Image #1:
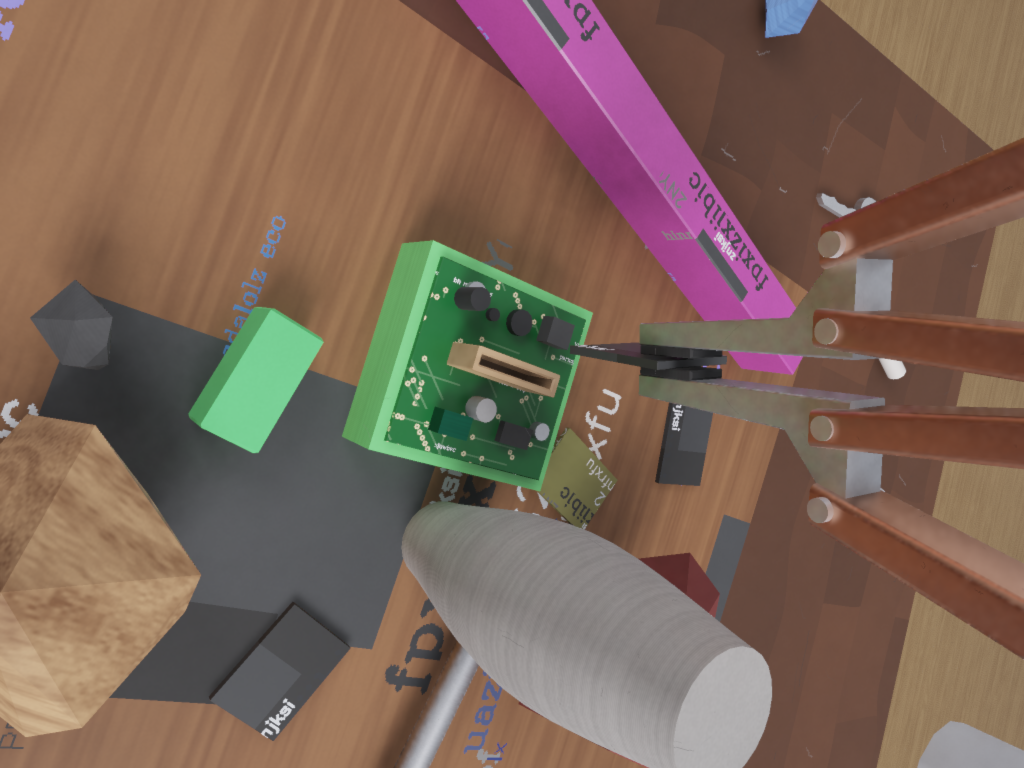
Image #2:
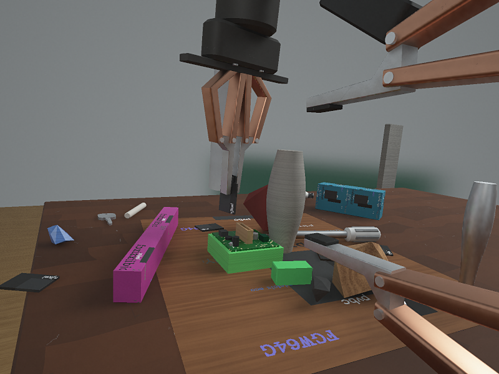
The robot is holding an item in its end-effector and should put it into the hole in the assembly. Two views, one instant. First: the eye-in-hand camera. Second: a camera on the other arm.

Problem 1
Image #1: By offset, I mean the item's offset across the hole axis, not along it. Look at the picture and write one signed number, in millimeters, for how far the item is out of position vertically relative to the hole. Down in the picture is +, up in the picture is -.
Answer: -10.0 mm
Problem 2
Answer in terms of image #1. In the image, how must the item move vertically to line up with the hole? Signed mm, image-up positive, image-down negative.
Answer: -10.0 mm
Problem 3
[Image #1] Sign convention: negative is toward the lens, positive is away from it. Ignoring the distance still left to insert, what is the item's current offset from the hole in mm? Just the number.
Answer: 19.2
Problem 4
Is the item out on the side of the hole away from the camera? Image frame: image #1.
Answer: Yes
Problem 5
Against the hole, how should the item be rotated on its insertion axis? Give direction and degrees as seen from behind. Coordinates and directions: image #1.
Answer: Clockwise 19.6°
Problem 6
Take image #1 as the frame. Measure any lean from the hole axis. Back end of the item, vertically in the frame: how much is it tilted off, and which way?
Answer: 1.9°, down
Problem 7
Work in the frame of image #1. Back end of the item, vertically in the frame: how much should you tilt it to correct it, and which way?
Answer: 1.9°, up
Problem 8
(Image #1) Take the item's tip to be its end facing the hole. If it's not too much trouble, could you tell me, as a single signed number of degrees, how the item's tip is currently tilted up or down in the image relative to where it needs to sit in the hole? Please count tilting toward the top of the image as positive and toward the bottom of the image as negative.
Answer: +1.9°
